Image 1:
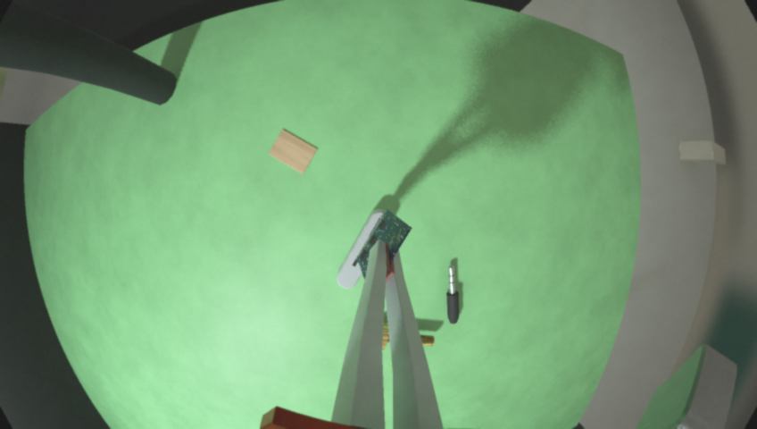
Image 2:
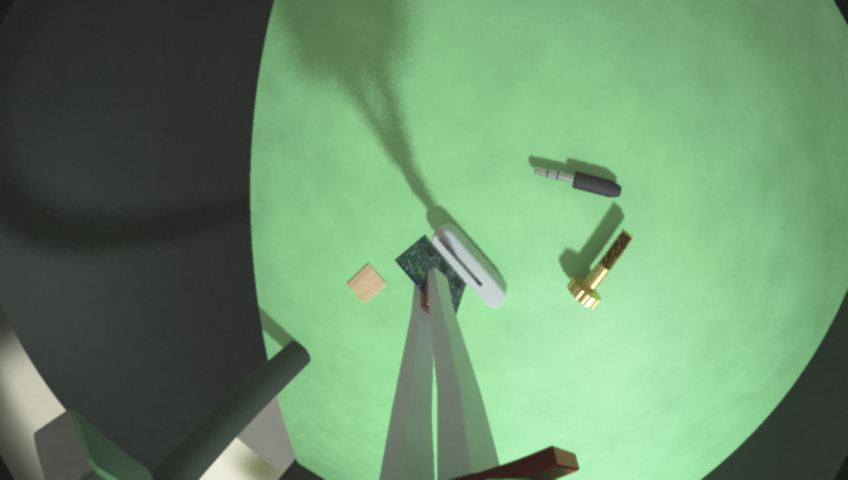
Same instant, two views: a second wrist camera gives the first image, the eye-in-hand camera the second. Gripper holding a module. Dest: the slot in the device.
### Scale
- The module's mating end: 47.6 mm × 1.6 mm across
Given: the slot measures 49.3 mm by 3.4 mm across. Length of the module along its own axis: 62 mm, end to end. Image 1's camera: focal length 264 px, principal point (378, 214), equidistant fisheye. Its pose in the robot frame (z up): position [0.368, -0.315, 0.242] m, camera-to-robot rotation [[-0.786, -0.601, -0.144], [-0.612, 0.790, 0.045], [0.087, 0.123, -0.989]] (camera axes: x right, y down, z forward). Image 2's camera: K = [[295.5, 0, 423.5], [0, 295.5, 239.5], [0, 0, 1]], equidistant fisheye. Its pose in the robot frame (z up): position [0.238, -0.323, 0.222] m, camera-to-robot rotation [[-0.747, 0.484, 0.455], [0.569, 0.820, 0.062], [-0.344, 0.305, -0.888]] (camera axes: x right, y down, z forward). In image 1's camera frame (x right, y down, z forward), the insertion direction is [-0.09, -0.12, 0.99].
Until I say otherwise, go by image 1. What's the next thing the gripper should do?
Tilt the module's rear end 7° left and 4° up in the image, pivoting on its leading end. Shift the module 3.7 mm left and 10.3 mm down in the image. Then slide it straight in.
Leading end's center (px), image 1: (372, 233)
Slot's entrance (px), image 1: (366, 242)
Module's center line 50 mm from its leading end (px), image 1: (385, 254)
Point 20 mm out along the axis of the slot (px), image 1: (368, 248)
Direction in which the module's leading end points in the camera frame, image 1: [-0.20, -0.19, 0.96]
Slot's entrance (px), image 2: (460, 262)
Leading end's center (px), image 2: (445, 259)
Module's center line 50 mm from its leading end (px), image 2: (429, 284)
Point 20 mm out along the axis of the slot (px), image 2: (454, 273)
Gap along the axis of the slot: 12.4 mm
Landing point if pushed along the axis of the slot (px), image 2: (449, 253)
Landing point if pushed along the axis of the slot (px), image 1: (371, 231)

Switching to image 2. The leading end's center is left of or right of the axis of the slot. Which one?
Left
